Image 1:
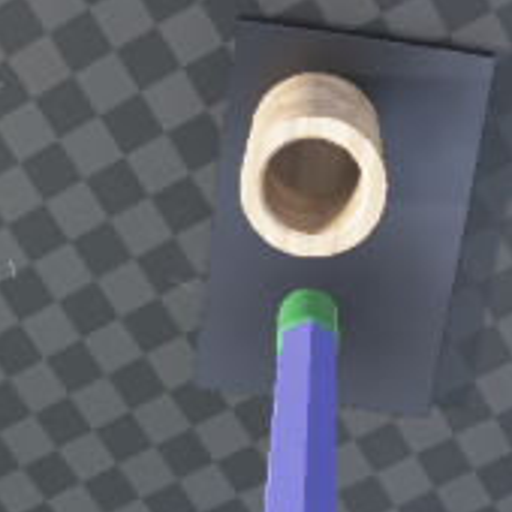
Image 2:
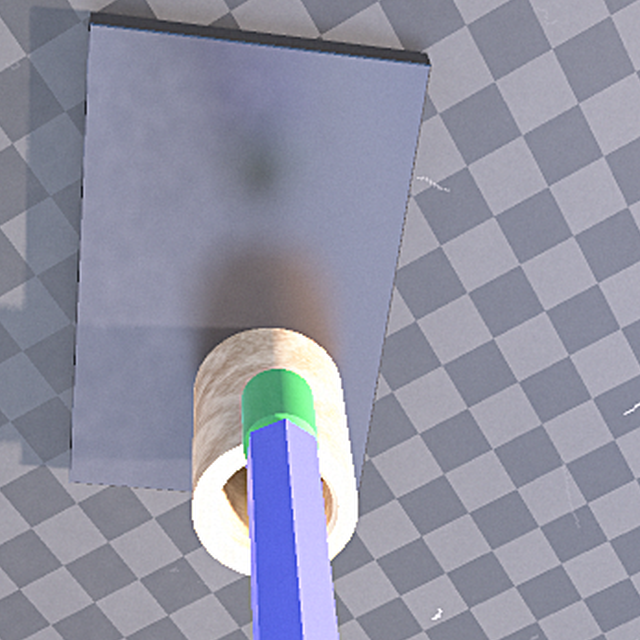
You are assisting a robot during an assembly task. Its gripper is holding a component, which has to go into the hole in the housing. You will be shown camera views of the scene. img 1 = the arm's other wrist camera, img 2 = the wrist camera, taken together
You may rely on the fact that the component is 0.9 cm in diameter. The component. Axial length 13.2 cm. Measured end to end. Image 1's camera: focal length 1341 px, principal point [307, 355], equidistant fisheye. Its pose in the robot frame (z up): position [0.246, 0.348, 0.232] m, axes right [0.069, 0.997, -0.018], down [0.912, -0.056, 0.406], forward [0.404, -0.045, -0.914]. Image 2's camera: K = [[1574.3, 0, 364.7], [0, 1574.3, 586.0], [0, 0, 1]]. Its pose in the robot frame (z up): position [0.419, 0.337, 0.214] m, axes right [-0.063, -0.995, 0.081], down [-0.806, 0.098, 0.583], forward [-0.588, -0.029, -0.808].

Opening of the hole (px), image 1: [313, 187]
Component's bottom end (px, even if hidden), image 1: [308, 313]
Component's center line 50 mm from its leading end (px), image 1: [301, 470]
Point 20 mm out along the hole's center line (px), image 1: [311, 229]
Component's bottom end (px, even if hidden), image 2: [277, 396]
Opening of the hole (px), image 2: [275, 510]
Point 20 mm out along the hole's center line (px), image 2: [281, 598]
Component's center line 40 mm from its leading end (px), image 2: [291, 583]
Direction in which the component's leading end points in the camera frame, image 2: [-0.08, -0.58, 0.81]
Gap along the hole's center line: 3.6 mm
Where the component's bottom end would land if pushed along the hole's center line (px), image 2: [276, 383]
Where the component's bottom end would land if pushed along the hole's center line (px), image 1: [309, 304]
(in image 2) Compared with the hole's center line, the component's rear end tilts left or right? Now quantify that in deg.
0°
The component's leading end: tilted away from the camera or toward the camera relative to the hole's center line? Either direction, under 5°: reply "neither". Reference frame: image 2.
neither
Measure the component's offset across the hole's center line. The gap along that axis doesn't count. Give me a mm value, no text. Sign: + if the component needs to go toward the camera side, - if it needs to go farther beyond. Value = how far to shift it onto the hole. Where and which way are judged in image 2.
-19.1
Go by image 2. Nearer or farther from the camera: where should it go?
farther
